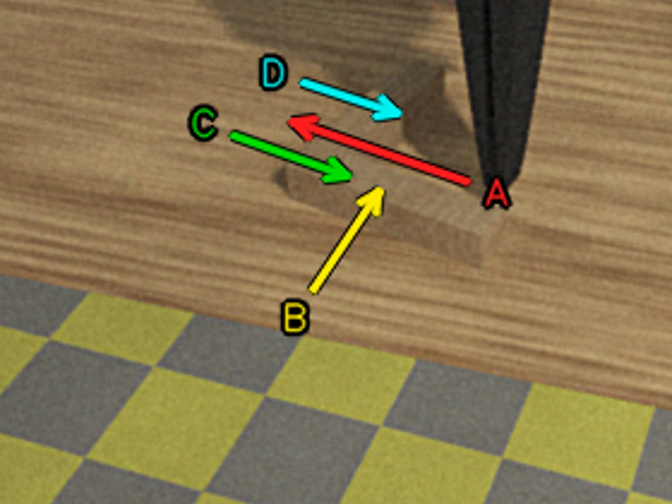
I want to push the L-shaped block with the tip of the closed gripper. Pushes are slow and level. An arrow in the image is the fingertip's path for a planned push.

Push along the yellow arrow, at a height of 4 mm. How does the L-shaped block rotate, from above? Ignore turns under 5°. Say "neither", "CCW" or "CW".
neither

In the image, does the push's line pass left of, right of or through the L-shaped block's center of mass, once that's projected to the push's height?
Through it

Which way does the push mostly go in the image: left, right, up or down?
up

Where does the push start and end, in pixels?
From (313, 289) to (378, 191)
